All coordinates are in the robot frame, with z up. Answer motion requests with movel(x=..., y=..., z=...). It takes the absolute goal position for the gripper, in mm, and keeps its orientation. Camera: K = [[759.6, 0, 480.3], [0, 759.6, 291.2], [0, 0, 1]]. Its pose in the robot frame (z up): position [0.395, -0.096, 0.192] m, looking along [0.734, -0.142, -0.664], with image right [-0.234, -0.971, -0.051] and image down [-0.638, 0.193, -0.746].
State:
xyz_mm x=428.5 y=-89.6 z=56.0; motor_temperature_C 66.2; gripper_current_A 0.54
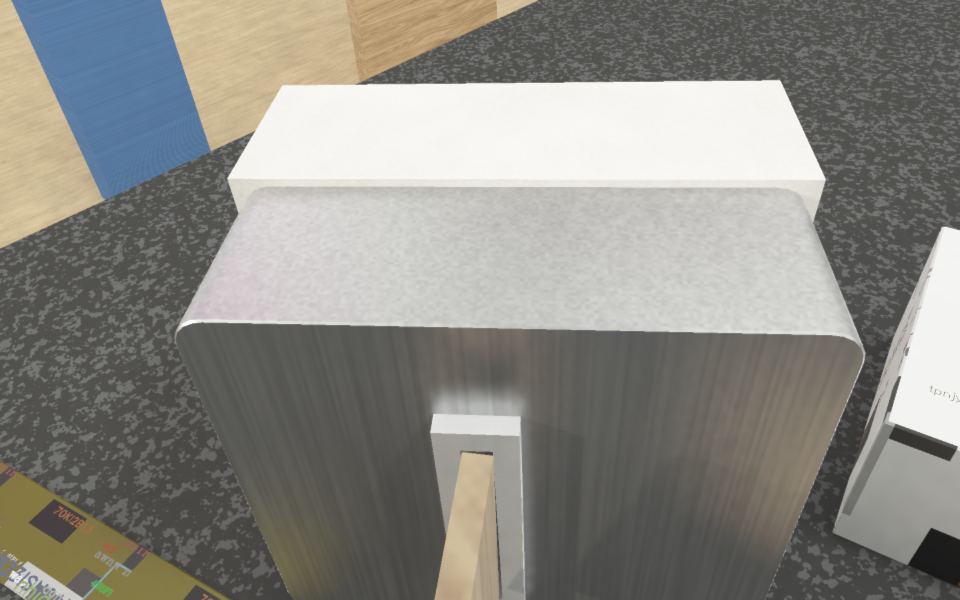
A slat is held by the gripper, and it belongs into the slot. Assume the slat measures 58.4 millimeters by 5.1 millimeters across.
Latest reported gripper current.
0.54 A
